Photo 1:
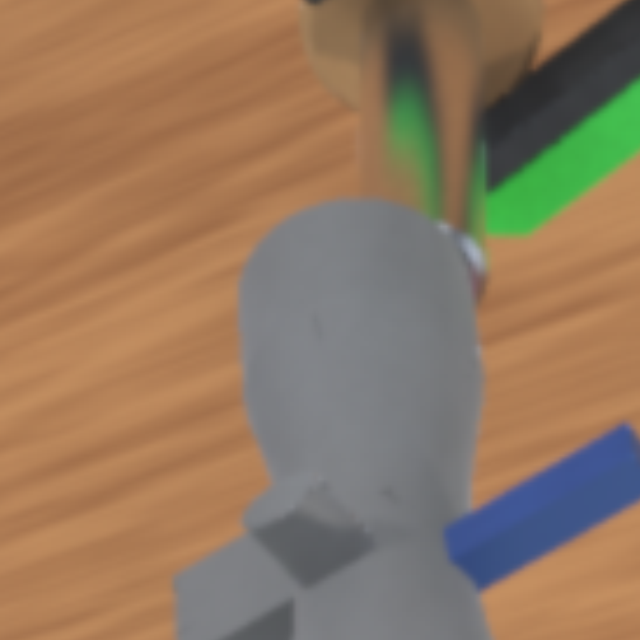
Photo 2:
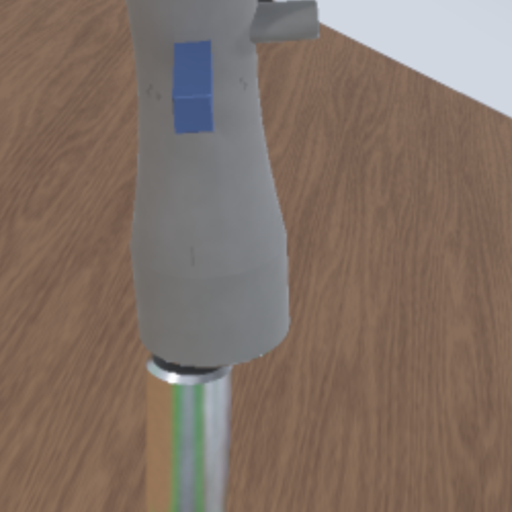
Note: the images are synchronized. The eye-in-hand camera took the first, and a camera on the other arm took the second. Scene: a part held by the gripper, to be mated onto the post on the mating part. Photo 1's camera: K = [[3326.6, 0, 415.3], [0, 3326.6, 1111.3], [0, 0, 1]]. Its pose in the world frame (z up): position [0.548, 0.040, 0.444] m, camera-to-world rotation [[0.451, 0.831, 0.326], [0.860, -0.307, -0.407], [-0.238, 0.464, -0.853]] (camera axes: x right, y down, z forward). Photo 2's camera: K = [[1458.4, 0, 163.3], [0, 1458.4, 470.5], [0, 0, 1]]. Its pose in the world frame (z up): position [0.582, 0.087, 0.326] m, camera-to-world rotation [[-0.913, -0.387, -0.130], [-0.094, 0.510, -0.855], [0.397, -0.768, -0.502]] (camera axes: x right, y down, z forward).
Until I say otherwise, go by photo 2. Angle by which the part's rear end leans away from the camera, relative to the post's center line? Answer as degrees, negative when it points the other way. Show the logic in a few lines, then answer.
Leading end at [214, 329]
20 mm back along its center line: [197, 93]
If it were straight, that would be at [220, 89]
The difference has a component of 3.5 px nearer to the camera
At about 4.58 px/mm, that's 3.5 / 4.58 = 0.8 mm
Its rear end leans asin(0.8 / 20) = 2° that way, so its leading end points further from the camera
So: -2

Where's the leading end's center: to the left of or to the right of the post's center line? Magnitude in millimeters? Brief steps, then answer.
Leading end at [214, 329], post at [189, 357]
Gap along the axis ≈ 1.0 mm
Pushed straight on, it lands at [213, 340]
Its miss has a component of 24.1 px to the right
Scale that way ≈ 12.39 px/mm
Offset = 24.1 / 12.39 = 1.9 mm
So: 1.9 mm right

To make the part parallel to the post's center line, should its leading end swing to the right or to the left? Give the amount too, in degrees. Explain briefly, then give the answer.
Leading end at [214, 329]
20 mm back along its center line: [197, 93]
If it were straight, that would be at [220, 89]
The difference has a component of 22.8 px to the left
At about 13.63 px/mm, that's 22.8 / 13.63 = 1.7 mm
Its rear end leans asin(1.7 / 20) = 5° that way, so its leading end points to the right
So: 5° left
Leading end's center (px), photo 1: [354, 294]
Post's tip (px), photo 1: [421, 283]
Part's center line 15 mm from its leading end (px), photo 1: [373, 479]
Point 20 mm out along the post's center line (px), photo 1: [420, 518]
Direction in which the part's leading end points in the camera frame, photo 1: [-0.08, -0.76, 0.64]
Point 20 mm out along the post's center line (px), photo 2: [193, 115]
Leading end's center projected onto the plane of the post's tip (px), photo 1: [354, 283]

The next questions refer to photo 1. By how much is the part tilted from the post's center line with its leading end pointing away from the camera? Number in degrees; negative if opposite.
-3

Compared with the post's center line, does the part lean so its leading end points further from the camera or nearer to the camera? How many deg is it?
3° nearer
